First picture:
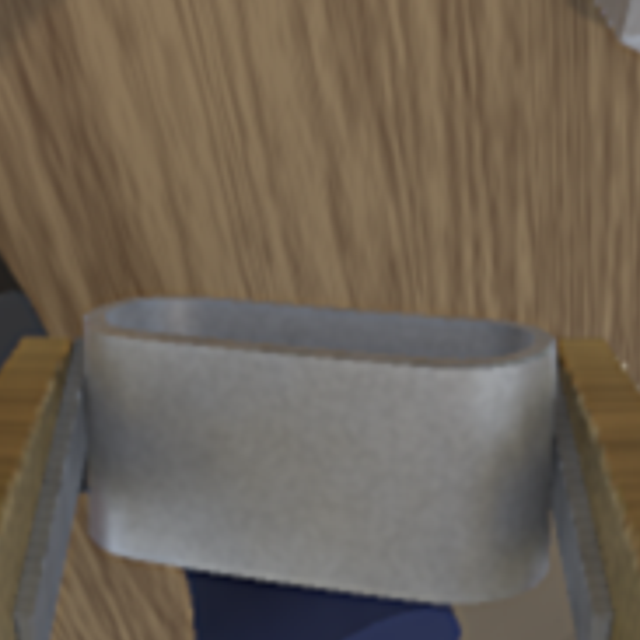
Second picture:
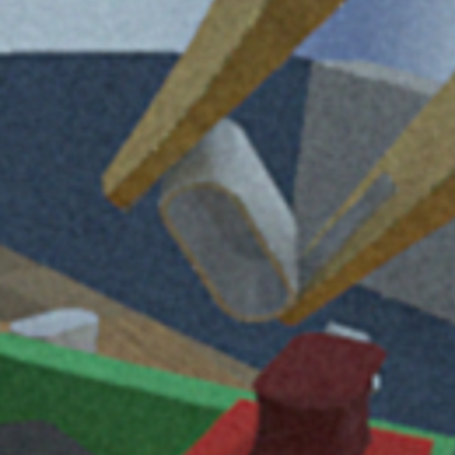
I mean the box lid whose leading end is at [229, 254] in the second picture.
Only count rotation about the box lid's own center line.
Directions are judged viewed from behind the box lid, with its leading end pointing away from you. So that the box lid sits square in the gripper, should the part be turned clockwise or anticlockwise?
Clockwise

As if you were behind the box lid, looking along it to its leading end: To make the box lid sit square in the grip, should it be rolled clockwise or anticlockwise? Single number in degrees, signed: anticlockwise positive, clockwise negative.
-21
